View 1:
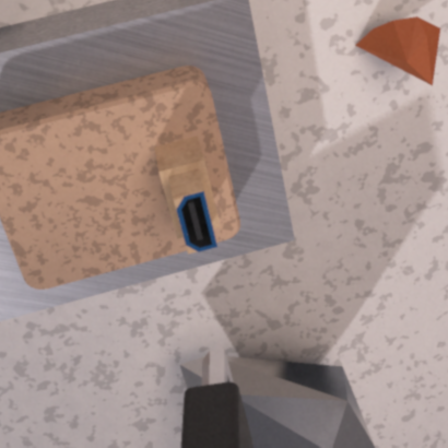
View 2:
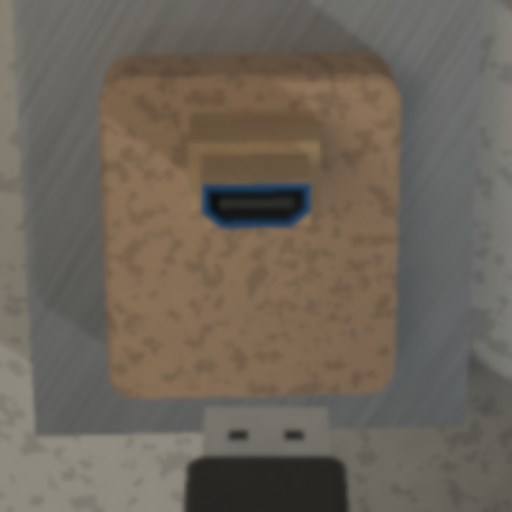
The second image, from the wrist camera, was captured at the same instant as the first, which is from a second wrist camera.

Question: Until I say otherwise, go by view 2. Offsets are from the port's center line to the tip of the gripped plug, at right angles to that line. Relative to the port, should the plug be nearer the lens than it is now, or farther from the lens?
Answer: Nearer
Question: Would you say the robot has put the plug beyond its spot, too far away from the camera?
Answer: Yes
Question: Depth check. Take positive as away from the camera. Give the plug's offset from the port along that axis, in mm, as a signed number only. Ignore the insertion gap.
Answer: +2.2
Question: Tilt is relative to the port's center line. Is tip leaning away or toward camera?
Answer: toward
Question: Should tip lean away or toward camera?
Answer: away
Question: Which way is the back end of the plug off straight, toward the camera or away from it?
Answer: Away from the camera, by 10°.
